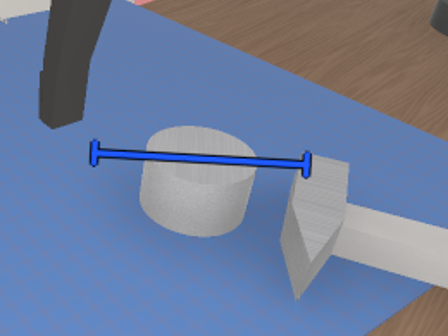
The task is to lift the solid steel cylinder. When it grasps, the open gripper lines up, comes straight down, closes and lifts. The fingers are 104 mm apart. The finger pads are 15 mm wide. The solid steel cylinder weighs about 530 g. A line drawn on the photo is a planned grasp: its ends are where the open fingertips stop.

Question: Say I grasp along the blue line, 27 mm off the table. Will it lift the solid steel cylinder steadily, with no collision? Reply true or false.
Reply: true
